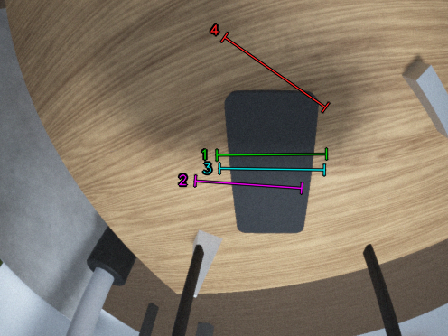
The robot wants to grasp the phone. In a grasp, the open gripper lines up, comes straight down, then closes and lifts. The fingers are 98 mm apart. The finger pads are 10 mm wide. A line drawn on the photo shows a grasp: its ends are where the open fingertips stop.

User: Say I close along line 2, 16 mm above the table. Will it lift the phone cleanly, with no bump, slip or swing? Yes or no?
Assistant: No
